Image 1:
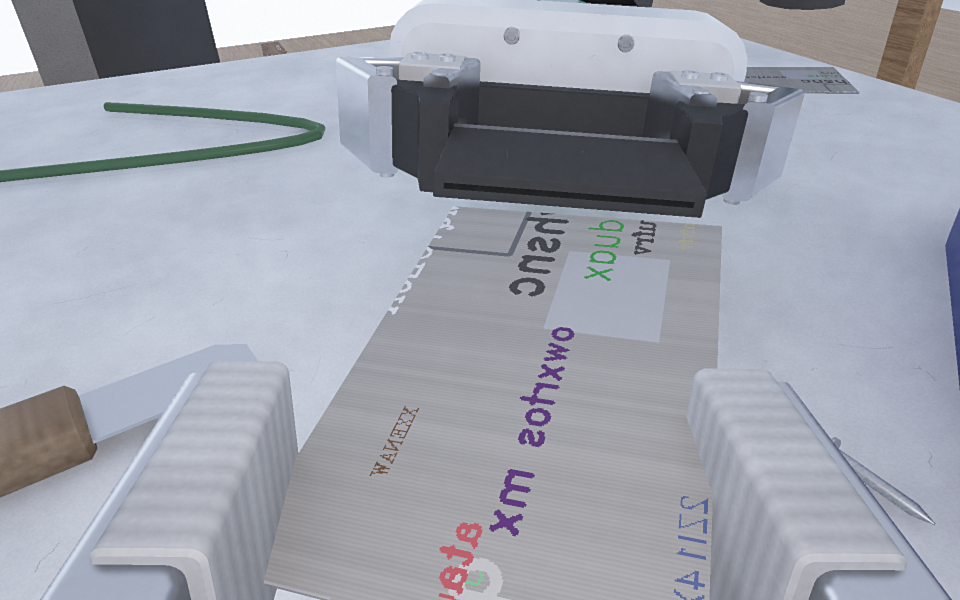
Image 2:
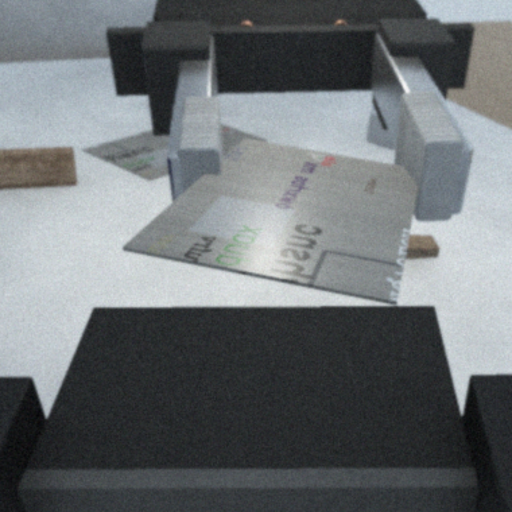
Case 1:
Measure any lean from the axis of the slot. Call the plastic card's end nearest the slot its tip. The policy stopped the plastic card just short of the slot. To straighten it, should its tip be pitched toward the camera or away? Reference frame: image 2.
Its tip should be pitched away from the camera.
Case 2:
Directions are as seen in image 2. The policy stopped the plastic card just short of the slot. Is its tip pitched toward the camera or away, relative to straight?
Its tip is pitched toward the camera.
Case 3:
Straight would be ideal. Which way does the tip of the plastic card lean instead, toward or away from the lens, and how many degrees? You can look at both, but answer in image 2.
Toward the lens, 8°
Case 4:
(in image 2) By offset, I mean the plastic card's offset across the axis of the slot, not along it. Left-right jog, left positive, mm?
-2.2 mm
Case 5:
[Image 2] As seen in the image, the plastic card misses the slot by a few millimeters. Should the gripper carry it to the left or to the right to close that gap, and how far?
To the right, 2.2 mm
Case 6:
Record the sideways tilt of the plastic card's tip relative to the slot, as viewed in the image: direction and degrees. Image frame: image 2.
Left, 12°
